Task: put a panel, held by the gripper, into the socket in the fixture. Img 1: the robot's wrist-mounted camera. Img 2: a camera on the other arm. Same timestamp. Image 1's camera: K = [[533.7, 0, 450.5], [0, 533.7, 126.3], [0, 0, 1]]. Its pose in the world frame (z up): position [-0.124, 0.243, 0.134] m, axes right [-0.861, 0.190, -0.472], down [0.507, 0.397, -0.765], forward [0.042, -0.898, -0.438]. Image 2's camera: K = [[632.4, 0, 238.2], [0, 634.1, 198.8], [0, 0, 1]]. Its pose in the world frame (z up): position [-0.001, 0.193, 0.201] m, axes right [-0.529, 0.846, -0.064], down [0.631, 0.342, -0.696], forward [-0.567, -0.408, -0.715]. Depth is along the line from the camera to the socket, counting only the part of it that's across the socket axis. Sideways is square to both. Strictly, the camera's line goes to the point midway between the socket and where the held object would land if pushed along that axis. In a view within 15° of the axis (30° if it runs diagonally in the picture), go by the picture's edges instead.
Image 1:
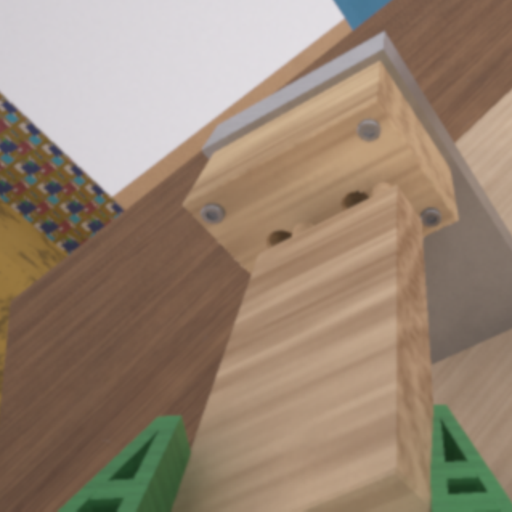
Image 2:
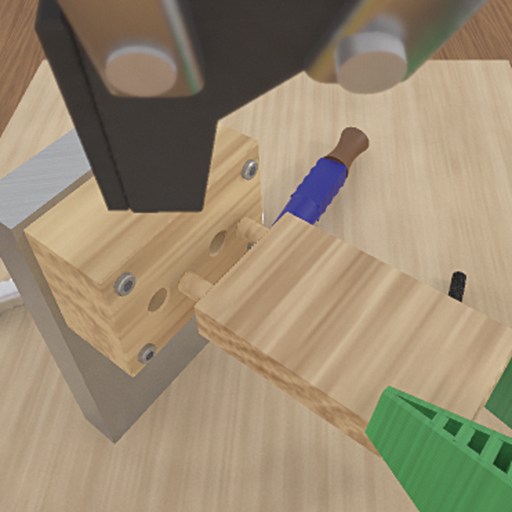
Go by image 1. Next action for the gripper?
Move the panel 5.6 mm left and 6.0 mm to the far side. Then guide it straight in.
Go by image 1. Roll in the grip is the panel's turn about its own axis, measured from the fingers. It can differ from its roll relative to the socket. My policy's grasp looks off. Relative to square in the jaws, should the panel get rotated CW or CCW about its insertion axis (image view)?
CW
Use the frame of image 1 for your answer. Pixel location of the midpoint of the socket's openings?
(319, 223)
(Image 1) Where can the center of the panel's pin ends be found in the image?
(344, 210)
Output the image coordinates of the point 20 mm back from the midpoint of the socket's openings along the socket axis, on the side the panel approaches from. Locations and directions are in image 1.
(307, 277)
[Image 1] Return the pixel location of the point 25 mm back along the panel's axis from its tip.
(333, 279)
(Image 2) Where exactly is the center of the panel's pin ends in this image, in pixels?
(213, 251)
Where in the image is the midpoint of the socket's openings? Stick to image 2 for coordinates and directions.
(189, 271)
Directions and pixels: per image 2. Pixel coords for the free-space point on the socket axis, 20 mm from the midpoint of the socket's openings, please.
(250, 309)
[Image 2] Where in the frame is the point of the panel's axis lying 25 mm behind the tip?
(290, 297)
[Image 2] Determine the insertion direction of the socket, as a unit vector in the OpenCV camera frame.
[-0.78, -0.41, 0.47]
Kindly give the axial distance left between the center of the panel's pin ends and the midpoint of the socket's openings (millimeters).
1.2
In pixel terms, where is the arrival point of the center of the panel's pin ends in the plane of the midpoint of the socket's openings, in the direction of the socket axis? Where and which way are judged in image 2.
(210, 249)
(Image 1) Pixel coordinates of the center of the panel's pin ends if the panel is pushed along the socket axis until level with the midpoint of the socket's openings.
(344, 207)
